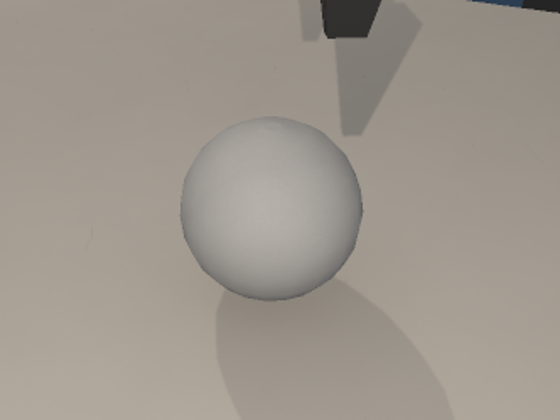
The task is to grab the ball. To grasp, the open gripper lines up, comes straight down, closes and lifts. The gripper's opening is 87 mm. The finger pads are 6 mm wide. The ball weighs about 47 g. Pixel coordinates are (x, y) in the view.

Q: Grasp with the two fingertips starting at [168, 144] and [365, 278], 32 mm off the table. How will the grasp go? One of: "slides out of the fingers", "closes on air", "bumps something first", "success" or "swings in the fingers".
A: success
